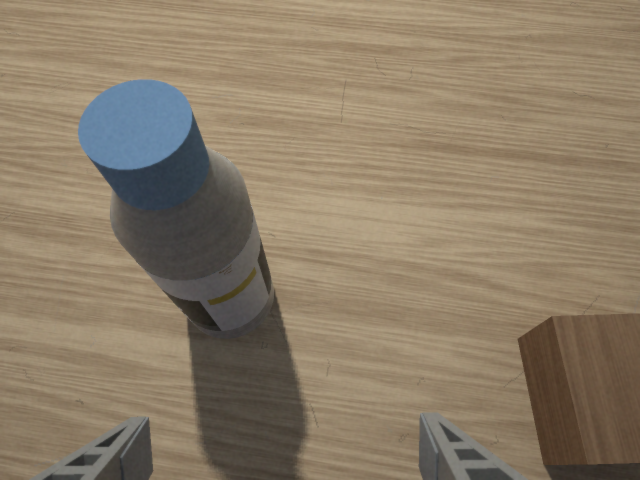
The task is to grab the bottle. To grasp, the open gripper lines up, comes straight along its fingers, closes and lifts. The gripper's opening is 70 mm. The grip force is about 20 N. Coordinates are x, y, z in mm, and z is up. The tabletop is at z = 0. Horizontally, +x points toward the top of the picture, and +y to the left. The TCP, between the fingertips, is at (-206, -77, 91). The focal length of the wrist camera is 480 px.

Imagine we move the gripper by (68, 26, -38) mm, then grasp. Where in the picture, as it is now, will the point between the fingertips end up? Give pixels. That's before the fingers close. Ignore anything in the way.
(231, 258)

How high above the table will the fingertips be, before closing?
53 mm

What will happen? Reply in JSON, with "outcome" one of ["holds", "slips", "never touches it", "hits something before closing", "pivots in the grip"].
{"outcome": "holds"}

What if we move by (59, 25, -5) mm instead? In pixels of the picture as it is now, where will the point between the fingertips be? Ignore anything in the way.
(213, 243)

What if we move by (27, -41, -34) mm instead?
(412, 363)

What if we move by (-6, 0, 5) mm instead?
(283, 468)

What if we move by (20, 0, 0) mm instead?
(287, 364)

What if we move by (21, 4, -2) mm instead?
(273, 363)

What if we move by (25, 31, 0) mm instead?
(180, 348)

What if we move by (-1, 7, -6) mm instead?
(259, 446)
